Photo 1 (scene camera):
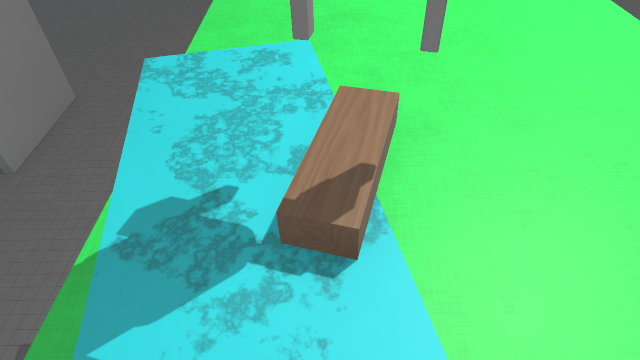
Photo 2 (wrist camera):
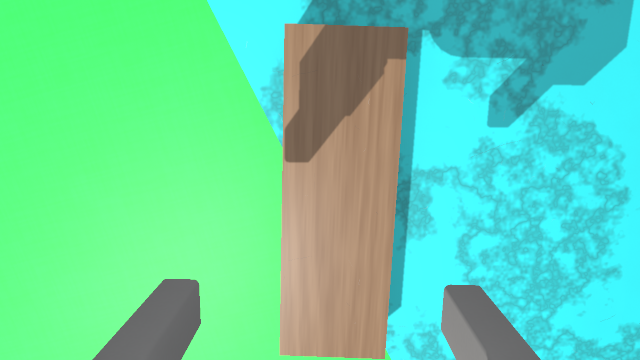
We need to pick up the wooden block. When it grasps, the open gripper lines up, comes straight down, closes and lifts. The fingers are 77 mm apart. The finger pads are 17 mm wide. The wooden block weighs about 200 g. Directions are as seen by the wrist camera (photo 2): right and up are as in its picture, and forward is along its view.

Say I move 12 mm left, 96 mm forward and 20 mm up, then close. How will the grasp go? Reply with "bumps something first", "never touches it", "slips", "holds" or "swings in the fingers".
bumps something first
